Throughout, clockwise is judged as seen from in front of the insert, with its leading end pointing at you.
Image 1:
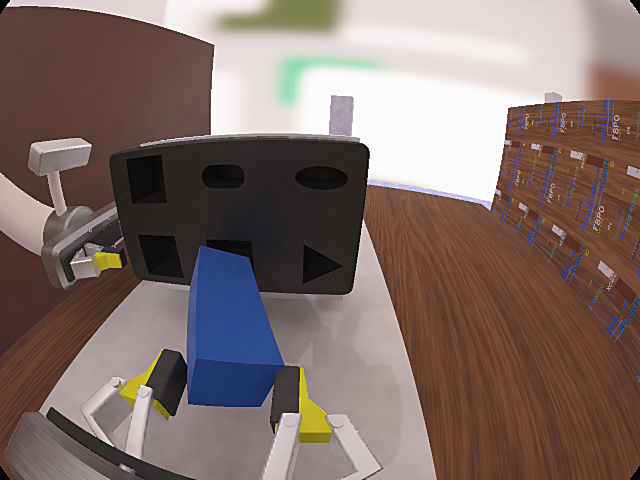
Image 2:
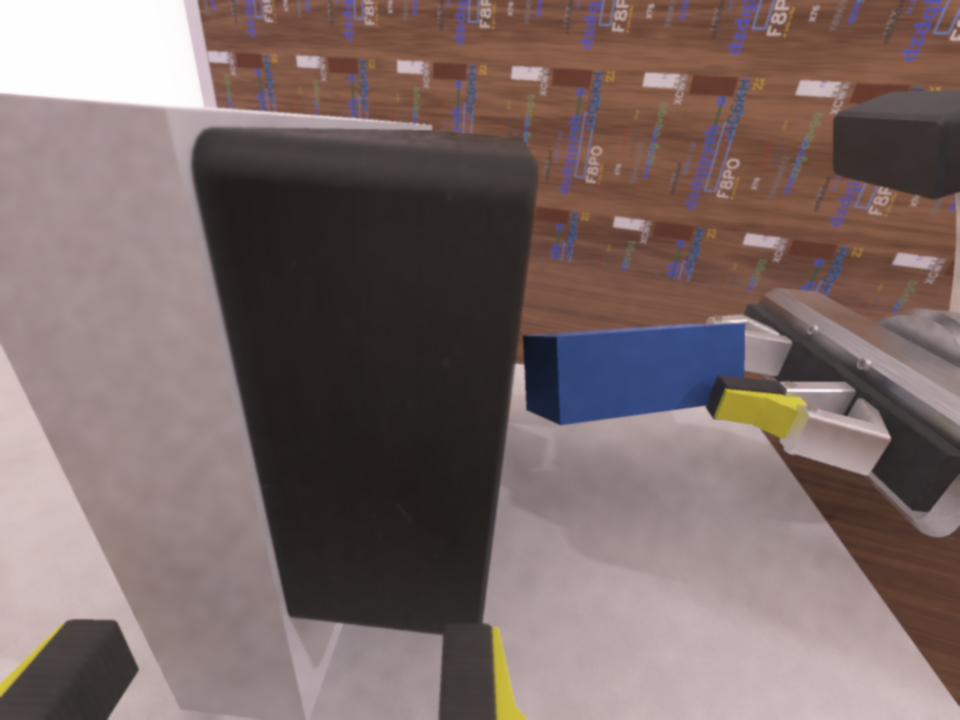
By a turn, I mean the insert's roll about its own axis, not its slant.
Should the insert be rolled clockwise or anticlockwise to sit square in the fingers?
Clockwise

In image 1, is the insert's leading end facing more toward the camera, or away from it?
Away
